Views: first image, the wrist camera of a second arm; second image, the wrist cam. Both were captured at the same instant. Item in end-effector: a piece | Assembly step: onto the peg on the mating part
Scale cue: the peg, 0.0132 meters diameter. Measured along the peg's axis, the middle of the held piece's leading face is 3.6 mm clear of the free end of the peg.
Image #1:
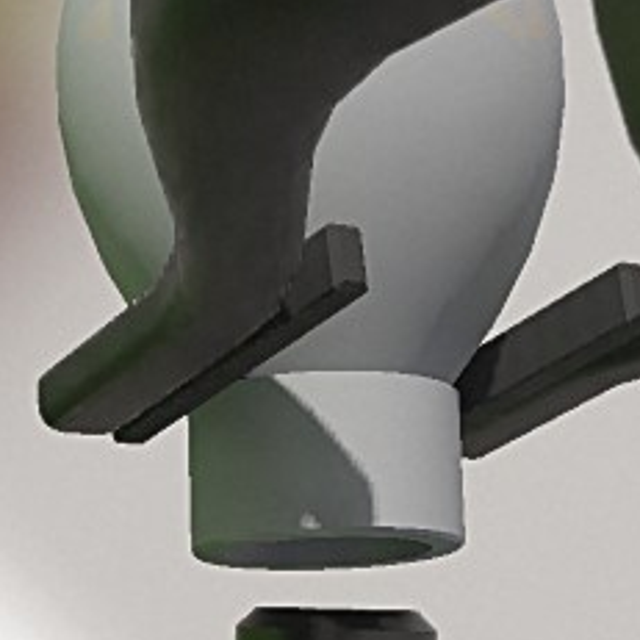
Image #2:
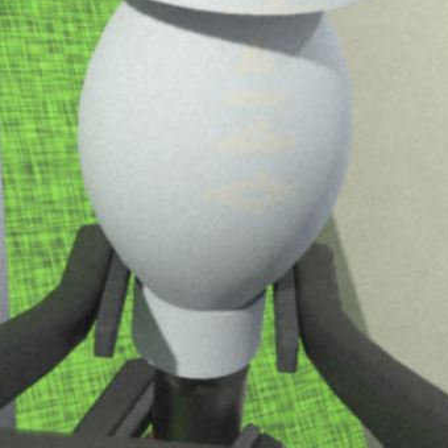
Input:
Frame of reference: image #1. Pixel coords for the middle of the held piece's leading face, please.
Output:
(328, 552)
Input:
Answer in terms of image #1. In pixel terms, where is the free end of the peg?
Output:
(337, 608)
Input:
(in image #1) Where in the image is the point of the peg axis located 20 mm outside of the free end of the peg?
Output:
(345, 303)
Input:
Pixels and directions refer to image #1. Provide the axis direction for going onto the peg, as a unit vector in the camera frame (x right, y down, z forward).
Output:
[-0.03, 1.00, -0.08]
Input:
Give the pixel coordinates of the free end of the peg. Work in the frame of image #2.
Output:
(203, 350)
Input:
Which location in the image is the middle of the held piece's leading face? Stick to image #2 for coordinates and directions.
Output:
(195, 335)
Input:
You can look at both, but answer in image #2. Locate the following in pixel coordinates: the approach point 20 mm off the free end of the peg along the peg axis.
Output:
(213, 241)
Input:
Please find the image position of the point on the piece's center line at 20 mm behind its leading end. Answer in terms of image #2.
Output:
(207, 210)
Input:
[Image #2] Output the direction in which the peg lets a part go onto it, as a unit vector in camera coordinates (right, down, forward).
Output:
[-0.07, 0.85, 0.52]
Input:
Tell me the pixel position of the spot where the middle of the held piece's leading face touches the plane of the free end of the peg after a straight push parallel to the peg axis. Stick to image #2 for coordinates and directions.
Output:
(194, 354)
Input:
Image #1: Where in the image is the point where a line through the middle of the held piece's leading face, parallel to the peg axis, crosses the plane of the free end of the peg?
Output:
(327, 608)
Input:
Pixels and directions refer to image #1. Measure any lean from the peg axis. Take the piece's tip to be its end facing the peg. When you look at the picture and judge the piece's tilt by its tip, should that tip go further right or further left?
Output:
The tip should go further left.
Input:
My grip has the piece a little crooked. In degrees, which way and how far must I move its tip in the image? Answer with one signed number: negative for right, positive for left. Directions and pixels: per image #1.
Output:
4°
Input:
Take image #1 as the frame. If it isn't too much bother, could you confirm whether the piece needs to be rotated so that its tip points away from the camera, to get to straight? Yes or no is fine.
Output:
Yes
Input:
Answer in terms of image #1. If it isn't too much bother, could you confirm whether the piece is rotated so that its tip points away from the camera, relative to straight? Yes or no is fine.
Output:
No
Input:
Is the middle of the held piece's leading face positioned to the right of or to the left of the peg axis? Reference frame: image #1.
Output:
Left
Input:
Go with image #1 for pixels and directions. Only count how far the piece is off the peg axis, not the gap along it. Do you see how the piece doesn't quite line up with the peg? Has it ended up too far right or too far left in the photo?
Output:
It's ended up too far left.
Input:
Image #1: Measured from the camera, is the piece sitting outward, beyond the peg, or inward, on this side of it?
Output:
Inward
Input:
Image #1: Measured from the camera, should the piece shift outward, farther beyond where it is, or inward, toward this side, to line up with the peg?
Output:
Outward
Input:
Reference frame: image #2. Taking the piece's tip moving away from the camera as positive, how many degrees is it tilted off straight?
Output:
-8°
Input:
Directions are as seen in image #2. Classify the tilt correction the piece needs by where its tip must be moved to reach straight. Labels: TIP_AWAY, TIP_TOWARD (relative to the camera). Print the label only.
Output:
TIP_AWAY
